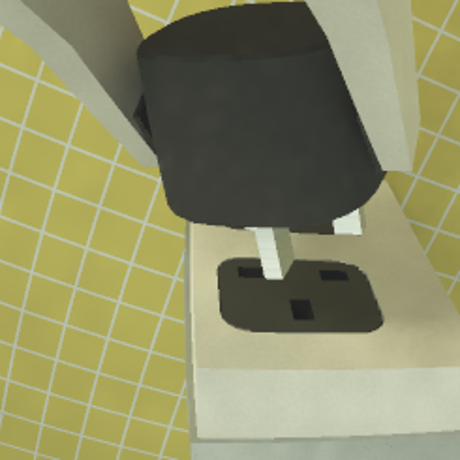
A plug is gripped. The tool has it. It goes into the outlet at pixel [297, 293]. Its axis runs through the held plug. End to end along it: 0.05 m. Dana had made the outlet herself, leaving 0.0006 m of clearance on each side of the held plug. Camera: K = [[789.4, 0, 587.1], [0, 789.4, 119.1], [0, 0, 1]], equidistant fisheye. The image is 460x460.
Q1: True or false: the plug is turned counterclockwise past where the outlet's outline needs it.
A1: False

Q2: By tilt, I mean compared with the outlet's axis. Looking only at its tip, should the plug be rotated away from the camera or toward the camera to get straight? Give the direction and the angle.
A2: Toward the camera, 2°

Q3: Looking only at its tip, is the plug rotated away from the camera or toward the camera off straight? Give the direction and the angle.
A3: Away from the camera, 2°

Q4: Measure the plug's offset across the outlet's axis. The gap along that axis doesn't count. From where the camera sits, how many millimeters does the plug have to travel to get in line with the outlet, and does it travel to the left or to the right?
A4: 2.4 mm, to the right

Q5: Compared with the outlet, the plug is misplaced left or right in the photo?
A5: Left

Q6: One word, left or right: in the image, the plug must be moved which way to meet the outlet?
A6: right

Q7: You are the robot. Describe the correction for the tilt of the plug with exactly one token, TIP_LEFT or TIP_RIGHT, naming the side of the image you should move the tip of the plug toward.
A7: TIP_LEFT

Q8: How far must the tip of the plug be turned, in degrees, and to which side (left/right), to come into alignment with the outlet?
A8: 15 degrees, left

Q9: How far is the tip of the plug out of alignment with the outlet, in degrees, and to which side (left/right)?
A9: 15 degrees, right

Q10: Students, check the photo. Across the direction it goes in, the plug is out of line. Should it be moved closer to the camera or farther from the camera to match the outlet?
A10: Farther

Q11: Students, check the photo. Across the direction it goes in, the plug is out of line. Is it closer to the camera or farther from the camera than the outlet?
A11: Closer
